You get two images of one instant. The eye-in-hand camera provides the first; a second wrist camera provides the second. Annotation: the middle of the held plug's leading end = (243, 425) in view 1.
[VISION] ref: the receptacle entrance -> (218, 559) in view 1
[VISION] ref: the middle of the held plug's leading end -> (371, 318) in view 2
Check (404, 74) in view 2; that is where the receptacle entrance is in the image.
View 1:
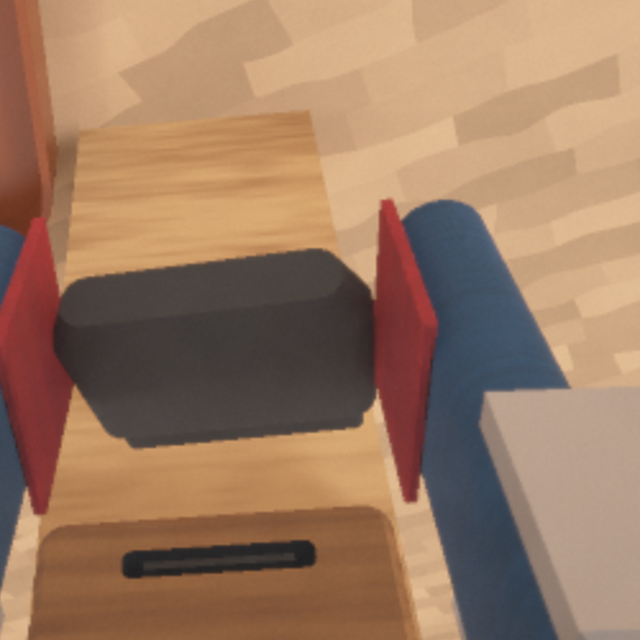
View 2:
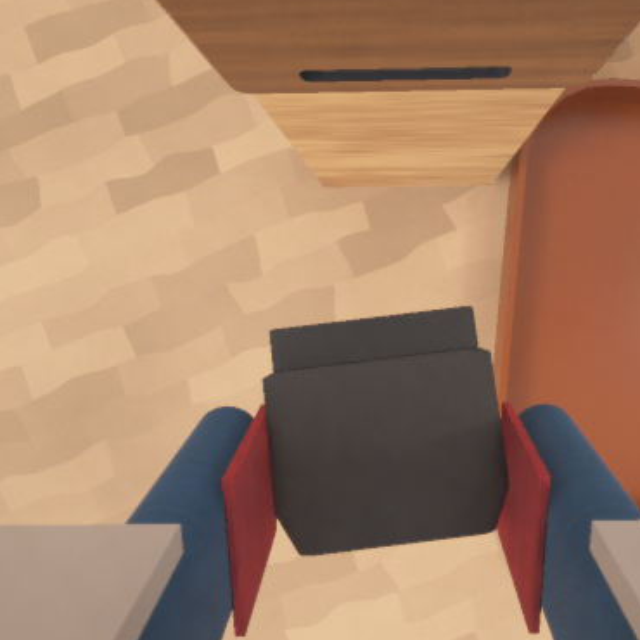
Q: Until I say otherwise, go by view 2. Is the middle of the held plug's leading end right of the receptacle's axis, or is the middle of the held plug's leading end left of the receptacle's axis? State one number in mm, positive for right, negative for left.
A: -5.4

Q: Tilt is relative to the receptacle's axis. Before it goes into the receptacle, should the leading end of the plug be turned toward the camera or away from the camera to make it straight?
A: toward

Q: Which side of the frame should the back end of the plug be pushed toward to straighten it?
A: Left

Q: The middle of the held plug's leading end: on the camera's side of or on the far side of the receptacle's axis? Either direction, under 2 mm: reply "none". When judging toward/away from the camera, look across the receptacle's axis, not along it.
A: none

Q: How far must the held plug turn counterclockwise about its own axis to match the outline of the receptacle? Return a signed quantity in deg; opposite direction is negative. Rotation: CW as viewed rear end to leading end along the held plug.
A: 2
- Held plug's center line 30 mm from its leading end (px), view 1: (202, 301)
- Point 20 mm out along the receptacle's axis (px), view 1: (210, 495)
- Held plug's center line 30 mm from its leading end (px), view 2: (395, 521)
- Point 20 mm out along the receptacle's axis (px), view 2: (405, 207)
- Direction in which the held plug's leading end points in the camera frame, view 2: [-0.12, -0.98, 0.14]
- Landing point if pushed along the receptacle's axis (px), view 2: (369, 75)
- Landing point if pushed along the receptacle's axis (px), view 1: (251, 555)
